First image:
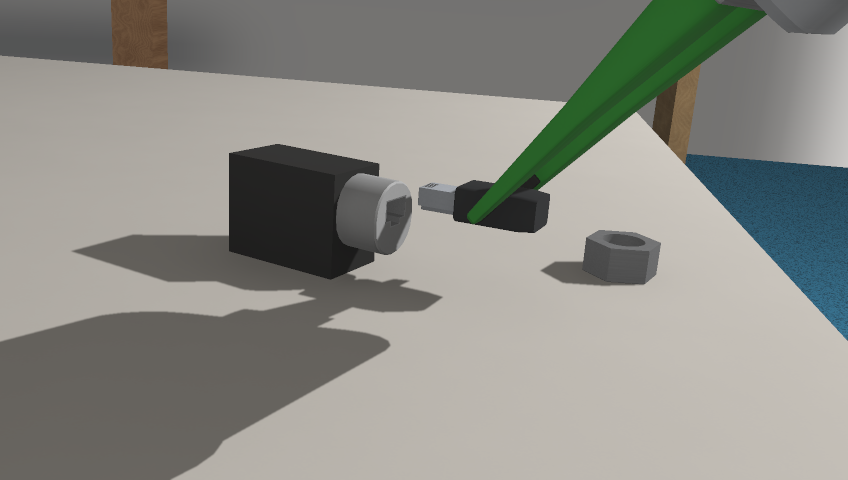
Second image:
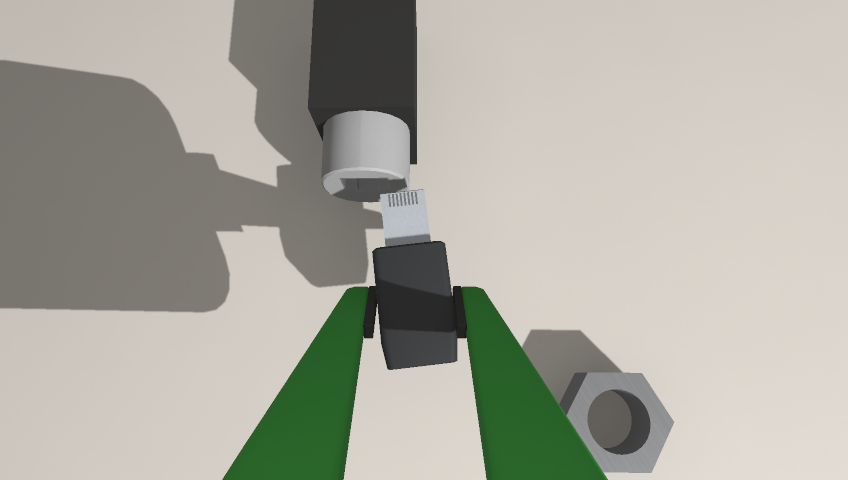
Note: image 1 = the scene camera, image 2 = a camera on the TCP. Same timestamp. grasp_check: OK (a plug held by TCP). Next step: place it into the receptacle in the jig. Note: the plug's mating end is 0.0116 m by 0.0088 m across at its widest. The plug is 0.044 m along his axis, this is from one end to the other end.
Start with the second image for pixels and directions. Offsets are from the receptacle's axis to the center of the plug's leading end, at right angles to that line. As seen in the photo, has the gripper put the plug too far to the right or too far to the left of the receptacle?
It has put it too far to the right.
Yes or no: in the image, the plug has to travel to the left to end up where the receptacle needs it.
Yes
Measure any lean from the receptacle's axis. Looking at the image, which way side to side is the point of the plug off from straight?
Left
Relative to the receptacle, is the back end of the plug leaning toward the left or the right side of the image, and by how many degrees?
Toward the right side, 7 degrees
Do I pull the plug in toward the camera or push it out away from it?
Push it out away from the camera, 5.8 mm.
